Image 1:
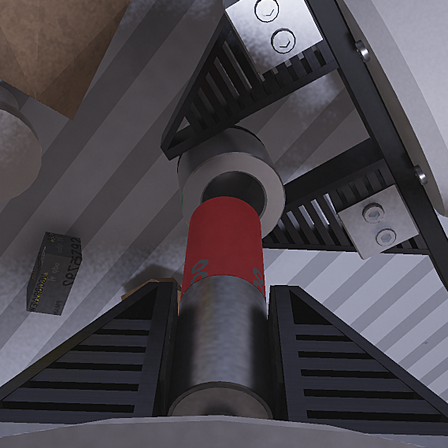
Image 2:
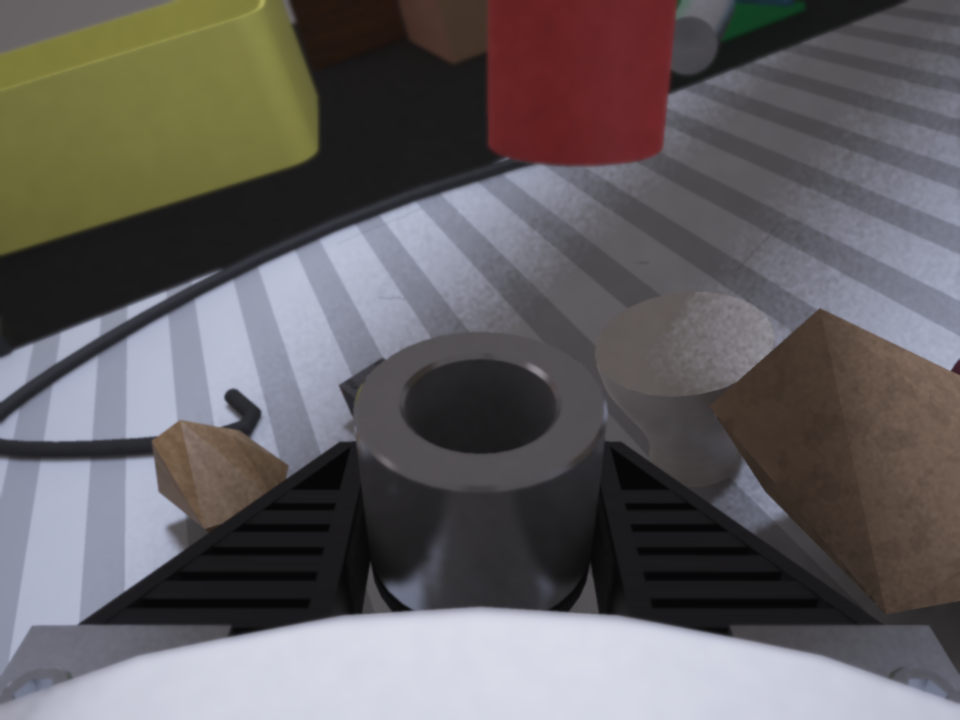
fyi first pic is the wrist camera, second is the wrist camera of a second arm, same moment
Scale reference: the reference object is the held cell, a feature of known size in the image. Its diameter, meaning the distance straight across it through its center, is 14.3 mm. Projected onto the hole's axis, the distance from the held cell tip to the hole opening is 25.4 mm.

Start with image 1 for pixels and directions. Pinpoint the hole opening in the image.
(233, 202)
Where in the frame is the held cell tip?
(225, 226)
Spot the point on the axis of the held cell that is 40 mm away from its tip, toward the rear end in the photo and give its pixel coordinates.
(221, 369)
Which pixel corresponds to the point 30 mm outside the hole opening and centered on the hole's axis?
(252, 263)
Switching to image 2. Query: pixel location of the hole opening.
(480, 399)
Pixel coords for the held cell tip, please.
(574, 148)
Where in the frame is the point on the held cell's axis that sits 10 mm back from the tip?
(580, 17)
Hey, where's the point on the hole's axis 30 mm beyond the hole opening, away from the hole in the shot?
(480, 97)
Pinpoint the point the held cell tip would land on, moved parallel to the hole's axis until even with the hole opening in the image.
(557, 391)
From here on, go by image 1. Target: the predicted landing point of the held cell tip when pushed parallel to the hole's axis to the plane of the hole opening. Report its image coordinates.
(213, 179)
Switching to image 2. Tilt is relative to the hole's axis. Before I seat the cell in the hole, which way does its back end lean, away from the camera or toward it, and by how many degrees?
Away from the camera, by 8 degrees.
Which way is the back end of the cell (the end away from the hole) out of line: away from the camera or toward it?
Away from the camera
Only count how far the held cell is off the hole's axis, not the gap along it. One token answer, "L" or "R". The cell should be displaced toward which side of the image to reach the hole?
L
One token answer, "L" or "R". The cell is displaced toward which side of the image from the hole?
R
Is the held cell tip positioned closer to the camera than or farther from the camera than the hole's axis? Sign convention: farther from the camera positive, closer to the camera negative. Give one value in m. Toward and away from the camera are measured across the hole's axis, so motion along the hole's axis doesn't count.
0.0017
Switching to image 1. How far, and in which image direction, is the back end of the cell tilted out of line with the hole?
8° to the left
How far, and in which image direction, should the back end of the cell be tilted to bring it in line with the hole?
8° to the right
